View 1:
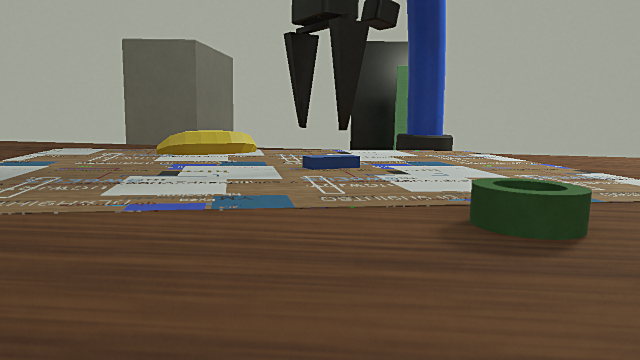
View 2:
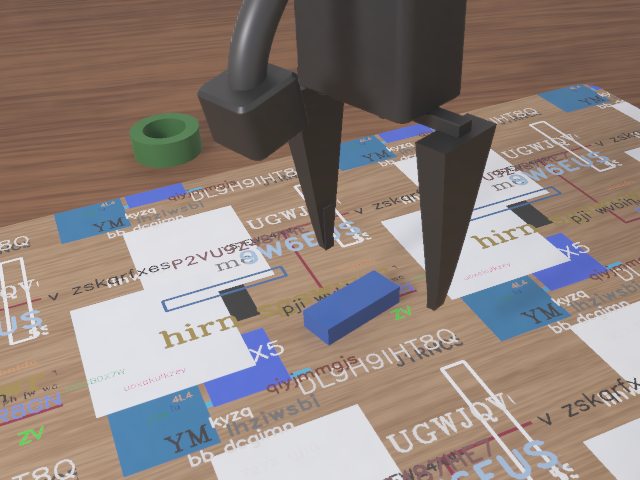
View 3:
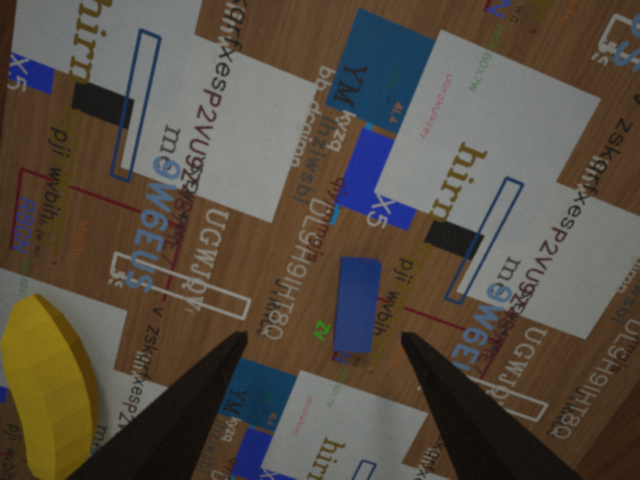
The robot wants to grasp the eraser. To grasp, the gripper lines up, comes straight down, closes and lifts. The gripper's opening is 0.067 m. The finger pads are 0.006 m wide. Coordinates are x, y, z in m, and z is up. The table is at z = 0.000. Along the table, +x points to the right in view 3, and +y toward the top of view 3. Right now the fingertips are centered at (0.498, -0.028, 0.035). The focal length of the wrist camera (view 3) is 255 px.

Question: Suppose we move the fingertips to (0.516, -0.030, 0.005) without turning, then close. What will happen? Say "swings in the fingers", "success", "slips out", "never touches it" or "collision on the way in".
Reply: success

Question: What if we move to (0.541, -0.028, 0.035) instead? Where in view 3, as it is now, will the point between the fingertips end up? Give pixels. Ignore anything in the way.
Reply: (423, 337)

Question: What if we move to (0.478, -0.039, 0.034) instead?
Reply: (279, 356)

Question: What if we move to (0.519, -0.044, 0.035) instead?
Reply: (371, 369)
